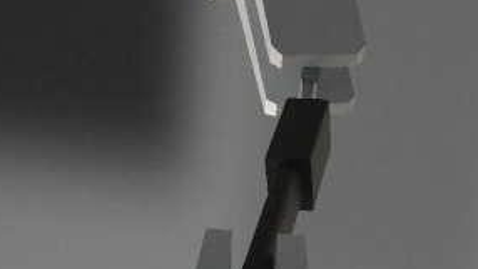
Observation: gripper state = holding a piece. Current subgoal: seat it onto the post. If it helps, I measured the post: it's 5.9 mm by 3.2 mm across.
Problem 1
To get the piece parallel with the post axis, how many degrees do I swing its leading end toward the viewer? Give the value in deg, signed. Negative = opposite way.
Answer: 0.2
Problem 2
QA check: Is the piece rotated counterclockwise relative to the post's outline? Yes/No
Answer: Yes
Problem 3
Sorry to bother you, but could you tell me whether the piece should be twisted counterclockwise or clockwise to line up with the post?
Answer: Clockwise
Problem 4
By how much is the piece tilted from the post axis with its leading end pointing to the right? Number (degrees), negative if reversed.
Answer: 5.1
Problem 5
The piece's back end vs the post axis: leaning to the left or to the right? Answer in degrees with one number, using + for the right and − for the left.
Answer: -5.1
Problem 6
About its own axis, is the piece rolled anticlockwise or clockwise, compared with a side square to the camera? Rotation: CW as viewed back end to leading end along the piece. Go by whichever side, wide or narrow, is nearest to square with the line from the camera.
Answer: Anticlockwise
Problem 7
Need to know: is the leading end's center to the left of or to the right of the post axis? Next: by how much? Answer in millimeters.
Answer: 1 mm right
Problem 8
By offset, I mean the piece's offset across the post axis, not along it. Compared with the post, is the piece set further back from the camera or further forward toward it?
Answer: Further forward
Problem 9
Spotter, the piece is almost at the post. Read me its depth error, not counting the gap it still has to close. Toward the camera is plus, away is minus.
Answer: +1 mm
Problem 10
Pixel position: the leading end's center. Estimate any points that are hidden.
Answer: [309, 123]
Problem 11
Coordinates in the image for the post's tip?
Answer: [307, 94]
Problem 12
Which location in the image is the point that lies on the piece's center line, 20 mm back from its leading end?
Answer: [287, 190]
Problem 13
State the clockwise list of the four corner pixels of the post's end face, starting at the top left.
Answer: [302, 82], [314, 83], [311, 106], [300, 105]
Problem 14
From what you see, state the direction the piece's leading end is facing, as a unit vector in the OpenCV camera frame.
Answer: [0.21, -0.72, 0.66]
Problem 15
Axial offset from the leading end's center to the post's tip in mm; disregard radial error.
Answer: 11 mm
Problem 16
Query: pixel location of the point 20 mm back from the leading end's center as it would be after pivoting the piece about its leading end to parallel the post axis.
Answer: [298, 193]
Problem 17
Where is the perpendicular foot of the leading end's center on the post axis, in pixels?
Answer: [301, 128]
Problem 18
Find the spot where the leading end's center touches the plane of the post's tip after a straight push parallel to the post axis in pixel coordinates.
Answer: [314, 90]
